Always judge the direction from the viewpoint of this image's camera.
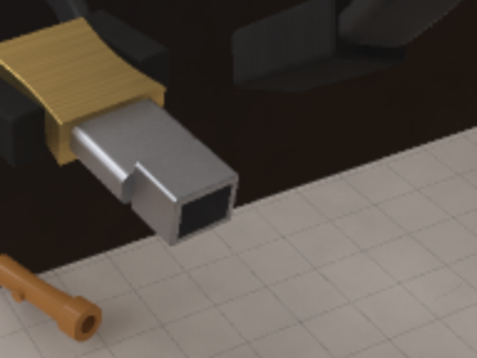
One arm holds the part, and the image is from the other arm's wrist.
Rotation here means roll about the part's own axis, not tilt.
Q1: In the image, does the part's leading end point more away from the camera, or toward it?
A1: toward
